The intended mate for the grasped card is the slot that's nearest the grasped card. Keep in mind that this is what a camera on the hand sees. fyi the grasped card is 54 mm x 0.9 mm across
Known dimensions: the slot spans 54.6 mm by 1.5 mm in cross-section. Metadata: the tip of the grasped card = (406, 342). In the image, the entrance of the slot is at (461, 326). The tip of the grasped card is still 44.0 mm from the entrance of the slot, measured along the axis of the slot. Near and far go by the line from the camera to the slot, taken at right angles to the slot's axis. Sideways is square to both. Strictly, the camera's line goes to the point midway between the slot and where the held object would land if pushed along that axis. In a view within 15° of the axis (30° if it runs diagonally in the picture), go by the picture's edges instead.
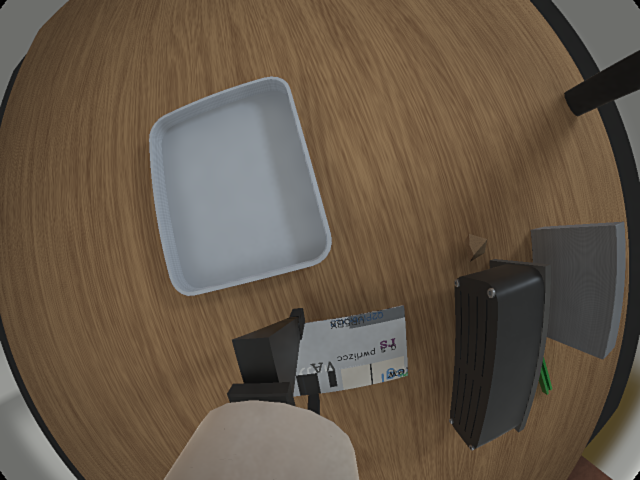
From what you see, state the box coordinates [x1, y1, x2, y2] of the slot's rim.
[459, 291, 461, 358]

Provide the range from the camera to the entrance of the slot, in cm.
19.0 cm

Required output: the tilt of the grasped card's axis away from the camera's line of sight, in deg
73

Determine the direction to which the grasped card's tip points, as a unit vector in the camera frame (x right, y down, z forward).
[0.99, -0.15, 0.03]

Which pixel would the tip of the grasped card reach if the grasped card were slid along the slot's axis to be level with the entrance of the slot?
(461, 326)

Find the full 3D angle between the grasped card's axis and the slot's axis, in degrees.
0
